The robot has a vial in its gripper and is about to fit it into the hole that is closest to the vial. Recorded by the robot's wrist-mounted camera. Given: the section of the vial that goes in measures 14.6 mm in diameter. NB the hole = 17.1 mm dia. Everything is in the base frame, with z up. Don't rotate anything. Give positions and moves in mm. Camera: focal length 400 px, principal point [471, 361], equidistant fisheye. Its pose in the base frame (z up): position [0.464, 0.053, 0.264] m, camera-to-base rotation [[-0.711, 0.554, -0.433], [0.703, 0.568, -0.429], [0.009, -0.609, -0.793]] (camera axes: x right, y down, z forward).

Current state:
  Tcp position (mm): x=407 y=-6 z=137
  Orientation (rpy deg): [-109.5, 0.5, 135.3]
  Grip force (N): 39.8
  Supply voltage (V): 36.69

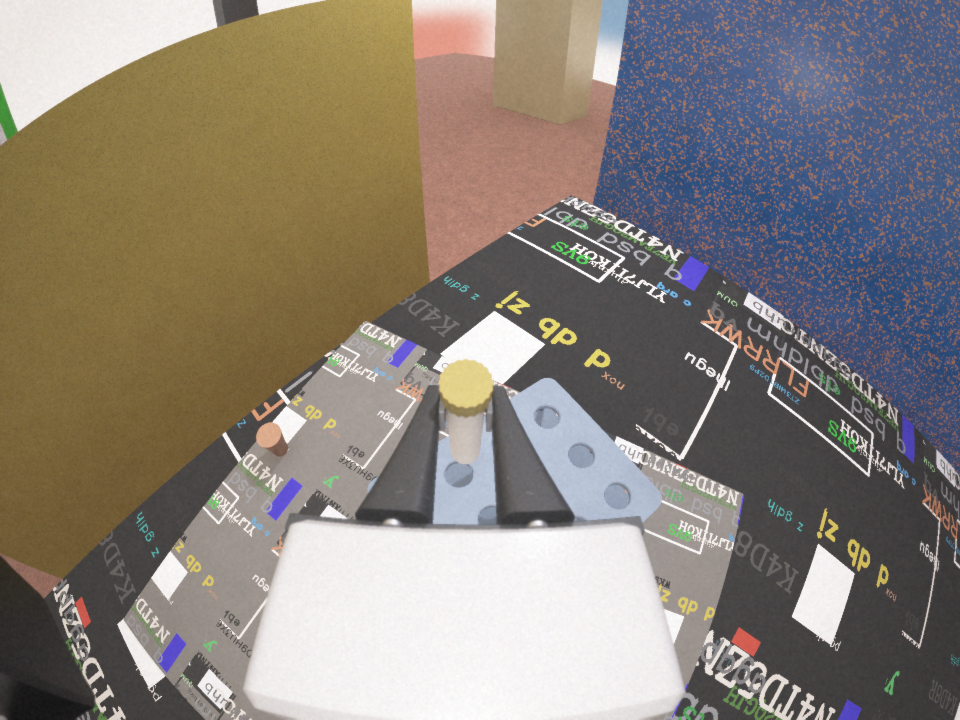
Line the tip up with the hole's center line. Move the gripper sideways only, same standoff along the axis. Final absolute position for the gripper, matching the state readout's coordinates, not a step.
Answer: x=407 y=-12 z=137
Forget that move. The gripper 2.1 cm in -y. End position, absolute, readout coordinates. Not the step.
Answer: x=407 y=-27 z=137
